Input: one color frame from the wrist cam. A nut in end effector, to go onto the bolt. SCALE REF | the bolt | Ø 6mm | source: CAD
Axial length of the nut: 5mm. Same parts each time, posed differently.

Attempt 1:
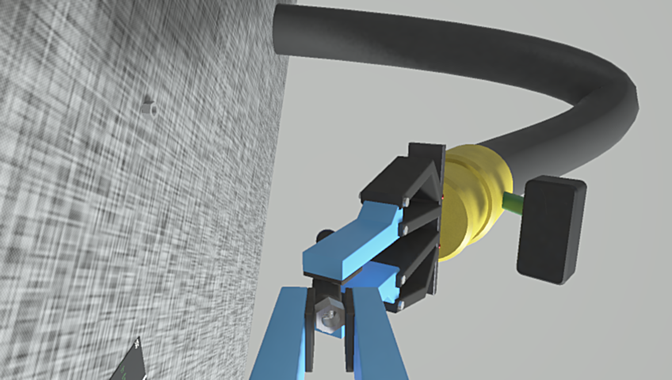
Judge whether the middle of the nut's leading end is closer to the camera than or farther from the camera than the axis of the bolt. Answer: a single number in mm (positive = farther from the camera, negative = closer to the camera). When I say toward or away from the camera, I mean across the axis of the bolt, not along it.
-10.5
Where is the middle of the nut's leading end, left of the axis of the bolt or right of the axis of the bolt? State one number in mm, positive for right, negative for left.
+0.9
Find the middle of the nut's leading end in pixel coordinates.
[328, 311]
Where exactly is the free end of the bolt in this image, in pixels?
[325, 324]
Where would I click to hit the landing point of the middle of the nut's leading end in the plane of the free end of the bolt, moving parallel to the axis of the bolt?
[328, 298]
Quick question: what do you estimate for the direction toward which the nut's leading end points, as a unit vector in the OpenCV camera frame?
[-0.19, -0.27, 0.94]
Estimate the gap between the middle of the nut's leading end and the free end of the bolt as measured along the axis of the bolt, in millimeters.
9.0 mm

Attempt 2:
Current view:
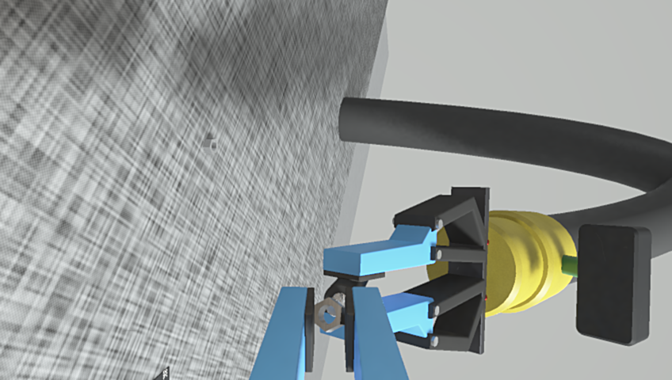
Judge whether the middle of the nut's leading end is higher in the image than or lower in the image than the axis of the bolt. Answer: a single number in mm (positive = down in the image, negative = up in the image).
+1.5
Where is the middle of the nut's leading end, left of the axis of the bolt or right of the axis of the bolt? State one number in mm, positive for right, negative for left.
-0.1
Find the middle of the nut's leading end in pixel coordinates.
[332, 315]
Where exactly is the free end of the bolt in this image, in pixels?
[334, 308]
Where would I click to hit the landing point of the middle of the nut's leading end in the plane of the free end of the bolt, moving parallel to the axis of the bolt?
[334, 312]
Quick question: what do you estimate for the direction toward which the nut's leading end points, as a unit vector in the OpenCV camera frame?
[0.33, 0.32, 0.89]
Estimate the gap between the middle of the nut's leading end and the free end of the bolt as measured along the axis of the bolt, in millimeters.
4.1 mm

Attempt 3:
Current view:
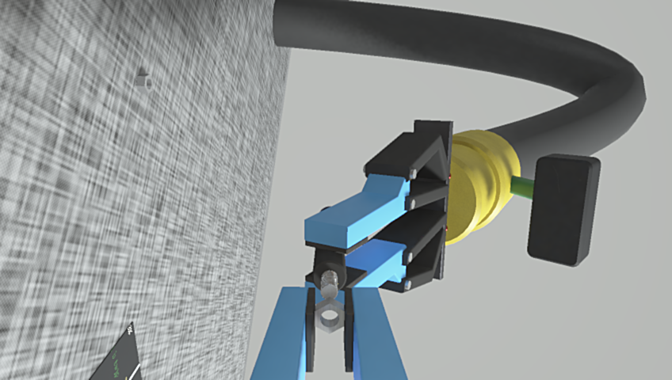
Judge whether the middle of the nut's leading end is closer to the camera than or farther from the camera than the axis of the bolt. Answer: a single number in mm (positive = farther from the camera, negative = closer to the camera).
+6.9
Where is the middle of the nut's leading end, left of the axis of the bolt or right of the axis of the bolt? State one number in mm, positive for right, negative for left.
+0.2
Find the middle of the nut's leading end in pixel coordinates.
[329, 311]
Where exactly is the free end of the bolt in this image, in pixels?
[329, 292]
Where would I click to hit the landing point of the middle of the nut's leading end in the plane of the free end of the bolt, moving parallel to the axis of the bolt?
[329, 311]
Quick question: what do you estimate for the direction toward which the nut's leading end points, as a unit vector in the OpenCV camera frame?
[-0.01, -0.22, 0.97]
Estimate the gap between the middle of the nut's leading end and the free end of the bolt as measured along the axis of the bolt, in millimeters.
0.2 mm

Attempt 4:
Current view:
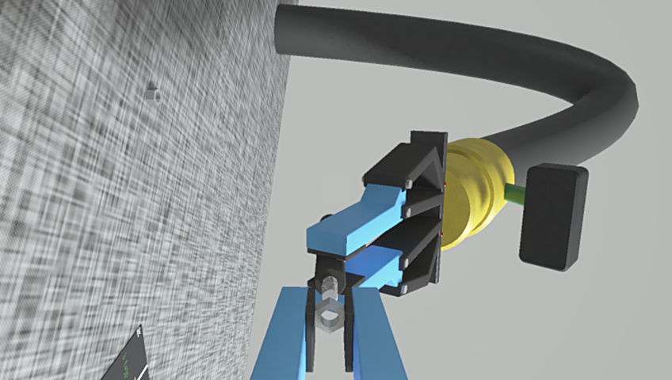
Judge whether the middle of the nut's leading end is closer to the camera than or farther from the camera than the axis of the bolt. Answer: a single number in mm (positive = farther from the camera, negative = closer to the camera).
0.0
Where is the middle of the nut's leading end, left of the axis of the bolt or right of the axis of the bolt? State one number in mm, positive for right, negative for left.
0.0
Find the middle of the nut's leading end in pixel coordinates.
[329, 311]
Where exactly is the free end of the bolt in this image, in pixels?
[329, 296]
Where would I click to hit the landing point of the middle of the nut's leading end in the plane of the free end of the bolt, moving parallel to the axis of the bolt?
[329, 296]
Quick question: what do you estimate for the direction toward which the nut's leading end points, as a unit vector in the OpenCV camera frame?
[-0.01, -0.21, 0.98]
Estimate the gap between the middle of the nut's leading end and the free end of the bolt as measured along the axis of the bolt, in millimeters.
11.1 mm

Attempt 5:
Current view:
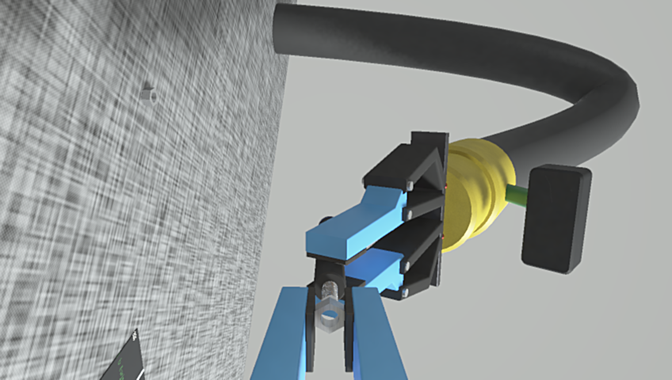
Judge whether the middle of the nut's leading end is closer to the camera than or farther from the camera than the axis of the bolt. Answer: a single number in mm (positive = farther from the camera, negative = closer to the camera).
0.0
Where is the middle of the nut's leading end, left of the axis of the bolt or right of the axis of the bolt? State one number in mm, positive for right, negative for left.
0.0
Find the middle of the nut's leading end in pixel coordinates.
[329, 311]
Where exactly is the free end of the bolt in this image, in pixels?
[329, 302]
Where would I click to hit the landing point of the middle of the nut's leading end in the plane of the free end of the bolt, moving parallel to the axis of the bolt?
[329, 302]
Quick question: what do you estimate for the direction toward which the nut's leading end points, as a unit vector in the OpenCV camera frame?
[-0.01, -0.21, 0.98]
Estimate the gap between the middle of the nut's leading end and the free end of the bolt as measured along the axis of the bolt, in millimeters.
6.4 mm

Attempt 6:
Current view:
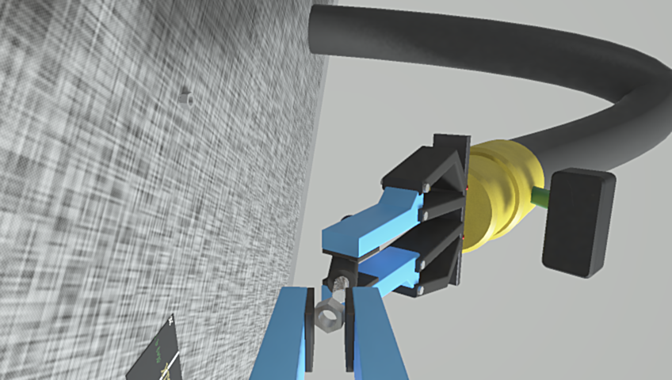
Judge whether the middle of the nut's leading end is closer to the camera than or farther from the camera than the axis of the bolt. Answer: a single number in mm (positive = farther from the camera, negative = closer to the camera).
-3.6
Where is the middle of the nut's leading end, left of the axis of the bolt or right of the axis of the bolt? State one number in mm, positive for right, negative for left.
-1.9
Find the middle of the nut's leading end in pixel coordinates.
[331, 311]
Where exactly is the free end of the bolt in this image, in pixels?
[339, 296]
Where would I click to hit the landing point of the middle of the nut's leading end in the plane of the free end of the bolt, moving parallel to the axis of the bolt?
[336, 287]
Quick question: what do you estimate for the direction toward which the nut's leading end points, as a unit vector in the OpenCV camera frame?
[0.26, -0.23, 0.94]
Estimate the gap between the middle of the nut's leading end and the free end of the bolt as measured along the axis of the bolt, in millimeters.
19.1 mm

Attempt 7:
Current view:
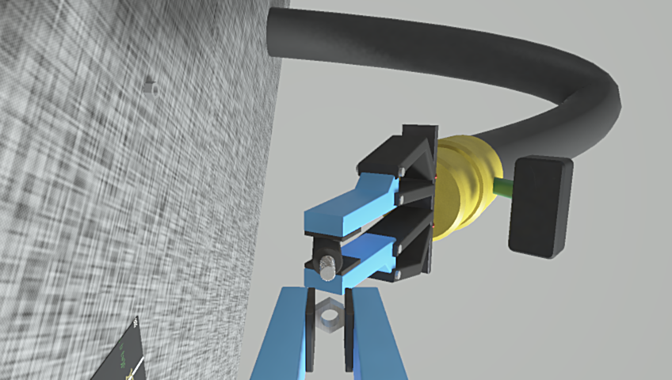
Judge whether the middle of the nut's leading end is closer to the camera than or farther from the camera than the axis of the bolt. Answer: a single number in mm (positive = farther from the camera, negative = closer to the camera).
+6.4
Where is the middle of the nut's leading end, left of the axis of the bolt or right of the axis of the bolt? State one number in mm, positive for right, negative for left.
0.0
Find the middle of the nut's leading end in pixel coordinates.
[329, 311]
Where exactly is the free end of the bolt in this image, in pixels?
[327, 273]
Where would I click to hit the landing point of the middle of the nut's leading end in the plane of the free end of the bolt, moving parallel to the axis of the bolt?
[328, 289]
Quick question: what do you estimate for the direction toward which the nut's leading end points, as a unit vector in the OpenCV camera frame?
[-0.07, -0.17, 0.98]
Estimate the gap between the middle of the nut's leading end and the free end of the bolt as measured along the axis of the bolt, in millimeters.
18.6 mm

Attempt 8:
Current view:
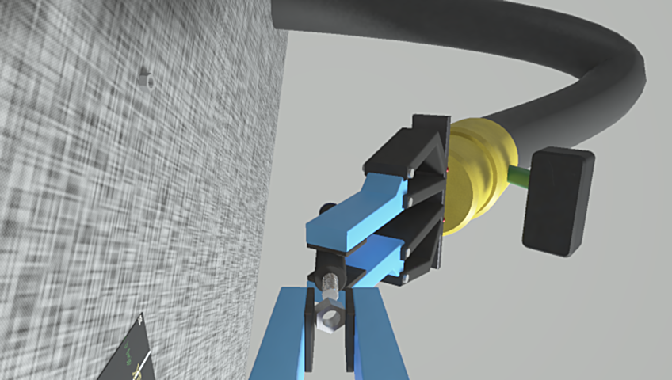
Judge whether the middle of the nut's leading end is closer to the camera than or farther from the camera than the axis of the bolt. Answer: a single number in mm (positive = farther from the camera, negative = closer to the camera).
+1.1
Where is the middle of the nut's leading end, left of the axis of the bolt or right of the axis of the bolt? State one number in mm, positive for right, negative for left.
-0.9
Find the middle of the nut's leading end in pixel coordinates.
[327, 311]
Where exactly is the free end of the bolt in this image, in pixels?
[330, 295]
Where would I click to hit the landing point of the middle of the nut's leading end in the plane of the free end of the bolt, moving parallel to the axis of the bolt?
[327, 298]
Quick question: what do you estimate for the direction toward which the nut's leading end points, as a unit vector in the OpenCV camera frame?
[-0.26, -0.27, 0.93]
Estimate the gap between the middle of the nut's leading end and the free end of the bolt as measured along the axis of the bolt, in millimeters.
8.5 mm
